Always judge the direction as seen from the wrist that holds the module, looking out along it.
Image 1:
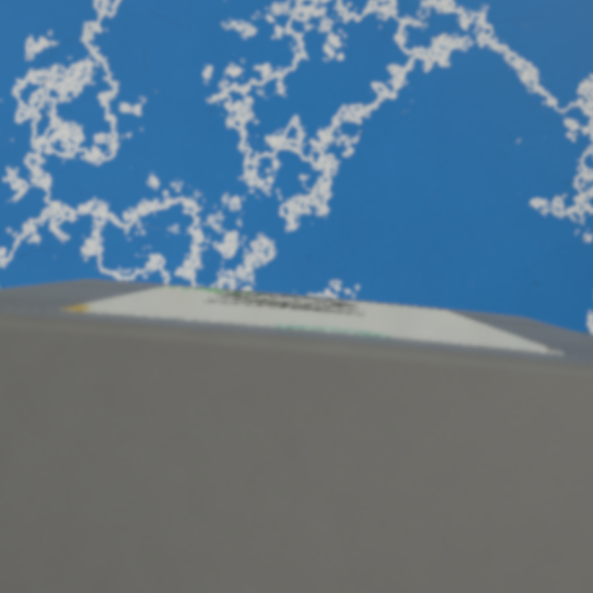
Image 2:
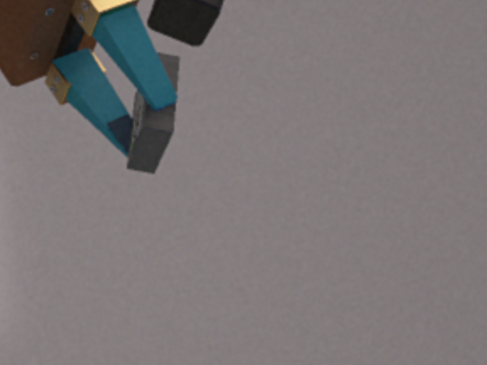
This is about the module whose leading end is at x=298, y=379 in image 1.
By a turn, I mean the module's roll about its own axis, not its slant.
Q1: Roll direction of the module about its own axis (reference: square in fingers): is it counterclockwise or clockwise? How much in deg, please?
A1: clockwise, 5.0°

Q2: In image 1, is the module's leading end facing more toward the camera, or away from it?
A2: away
